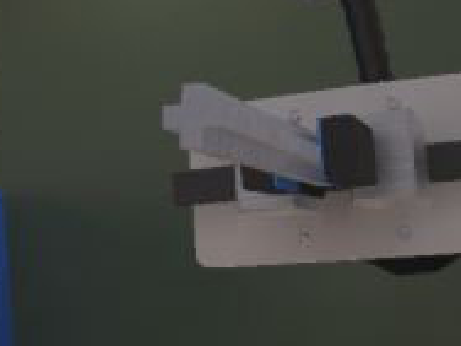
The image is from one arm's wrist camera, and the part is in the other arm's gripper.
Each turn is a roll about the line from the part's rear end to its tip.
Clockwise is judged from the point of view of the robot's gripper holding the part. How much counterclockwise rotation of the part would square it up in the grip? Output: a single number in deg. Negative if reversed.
-6
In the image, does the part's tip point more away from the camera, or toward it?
Toward
